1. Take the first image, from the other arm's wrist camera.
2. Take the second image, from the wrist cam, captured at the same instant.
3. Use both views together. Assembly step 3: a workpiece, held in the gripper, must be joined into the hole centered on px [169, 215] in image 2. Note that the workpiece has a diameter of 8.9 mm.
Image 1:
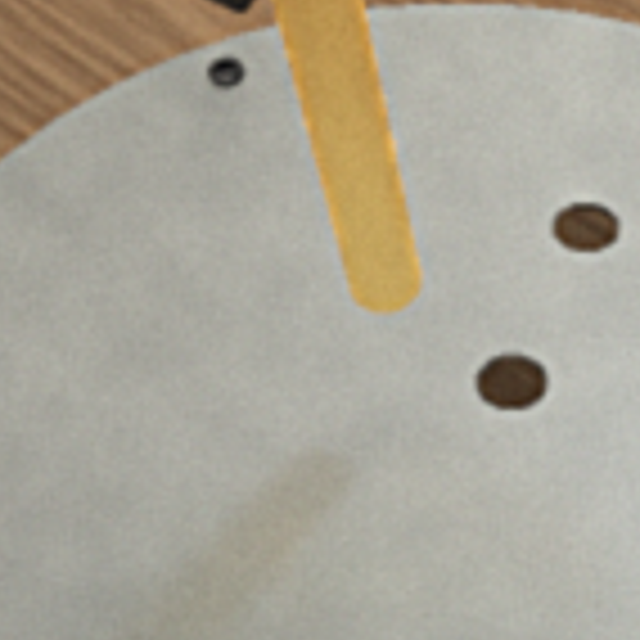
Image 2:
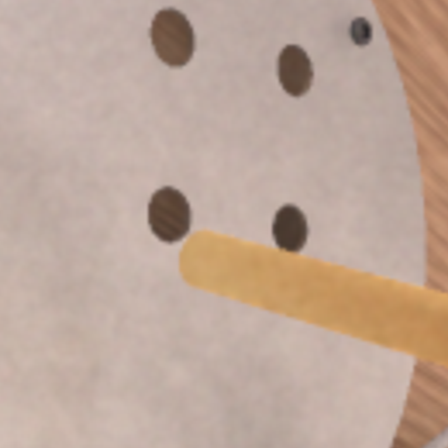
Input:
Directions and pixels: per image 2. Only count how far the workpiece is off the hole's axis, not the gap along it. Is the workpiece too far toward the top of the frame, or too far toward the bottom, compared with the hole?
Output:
Too far toward the bottom
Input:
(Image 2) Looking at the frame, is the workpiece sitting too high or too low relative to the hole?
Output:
Too low
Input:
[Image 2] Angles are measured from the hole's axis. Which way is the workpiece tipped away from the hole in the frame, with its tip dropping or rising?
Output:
rising
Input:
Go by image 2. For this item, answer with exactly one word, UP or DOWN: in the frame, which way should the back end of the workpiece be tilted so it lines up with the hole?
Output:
UP
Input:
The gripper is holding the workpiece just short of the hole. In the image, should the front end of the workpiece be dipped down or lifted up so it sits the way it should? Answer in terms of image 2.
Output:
down
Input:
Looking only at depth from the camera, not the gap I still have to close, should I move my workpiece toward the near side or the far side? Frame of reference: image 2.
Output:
Toward the far side.
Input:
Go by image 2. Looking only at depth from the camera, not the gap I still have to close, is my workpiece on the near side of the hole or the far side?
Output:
It's on the near side.
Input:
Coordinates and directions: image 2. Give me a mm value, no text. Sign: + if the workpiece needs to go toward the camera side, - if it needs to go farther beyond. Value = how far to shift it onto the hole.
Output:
-13.7
